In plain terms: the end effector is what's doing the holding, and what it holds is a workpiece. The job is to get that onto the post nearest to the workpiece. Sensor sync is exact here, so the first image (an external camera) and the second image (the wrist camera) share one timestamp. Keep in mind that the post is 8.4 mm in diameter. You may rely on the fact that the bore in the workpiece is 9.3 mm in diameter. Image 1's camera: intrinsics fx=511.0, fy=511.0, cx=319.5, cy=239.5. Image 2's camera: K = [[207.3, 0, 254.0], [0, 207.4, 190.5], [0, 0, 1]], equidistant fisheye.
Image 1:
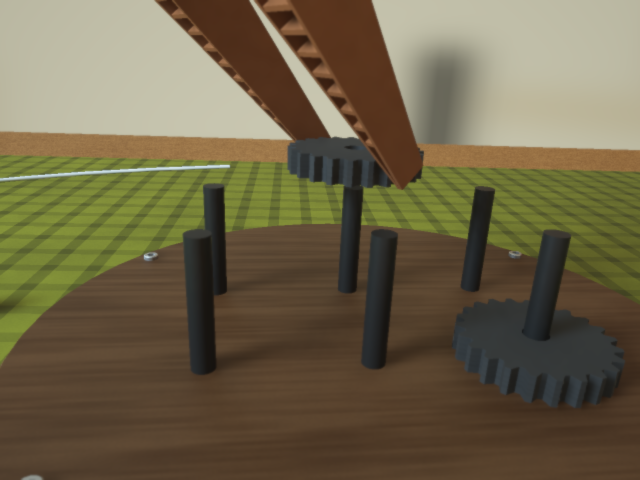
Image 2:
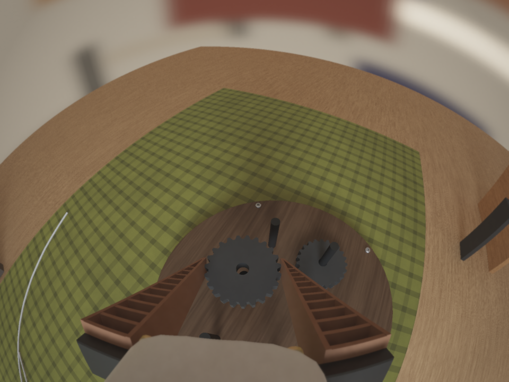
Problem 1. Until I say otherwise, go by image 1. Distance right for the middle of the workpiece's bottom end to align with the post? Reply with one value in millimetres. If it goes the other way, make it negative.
0.2
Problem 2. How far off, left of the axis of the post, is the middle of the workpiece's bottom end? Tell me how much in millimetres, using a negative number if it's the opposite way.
0.2
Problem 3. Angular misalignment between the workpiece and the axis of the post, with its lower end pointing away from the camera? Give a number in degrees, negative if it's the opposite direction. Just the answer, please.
0
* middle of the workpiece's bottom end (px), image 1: [354, 171]
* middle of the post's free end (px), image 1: [353, 187]
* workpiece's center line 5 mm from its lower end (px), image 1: [354, 158]
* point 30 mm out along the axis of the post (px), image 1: [358, 113]
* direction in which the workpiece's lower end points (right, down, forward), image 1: [-0.04, 0.94, 0.35]
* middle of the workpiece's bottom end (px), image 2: [243, 273]
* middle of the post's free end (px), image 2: [244, 275]
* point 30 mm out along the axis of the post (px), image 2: [242, 261]
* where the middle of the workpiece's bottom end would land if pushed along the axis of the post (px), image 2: [243, 275]
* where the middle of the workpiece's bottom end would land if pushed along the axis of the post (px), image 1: [353, 187]
